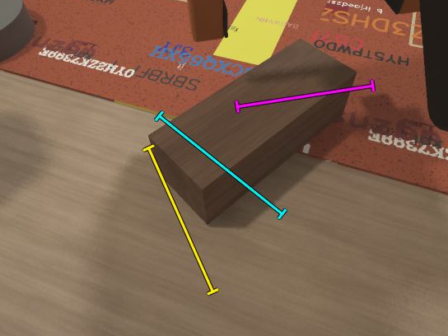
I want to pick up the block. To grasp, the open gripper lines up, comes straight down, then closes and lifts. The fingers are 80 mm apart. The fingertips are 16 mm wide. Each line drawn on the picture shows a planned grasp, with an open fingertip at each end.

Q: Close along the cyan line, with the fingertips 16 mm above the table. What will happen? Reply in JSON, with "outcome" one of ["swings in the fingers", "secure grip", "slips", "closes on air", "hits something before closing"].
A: {"outcome": "secure grip"}
